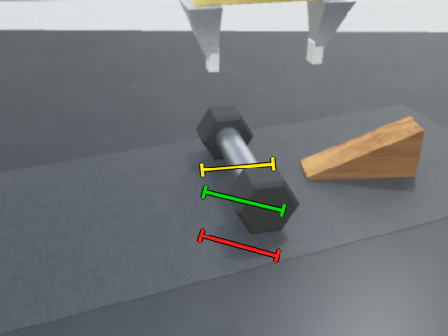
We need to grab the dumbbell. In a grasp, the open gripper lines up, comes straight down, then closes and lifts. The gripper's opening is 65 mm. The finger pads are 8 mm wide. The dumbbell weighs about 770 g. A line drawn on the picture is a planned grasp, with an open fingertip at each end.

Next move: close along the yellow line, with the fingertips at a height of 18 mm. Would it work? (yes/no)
yes
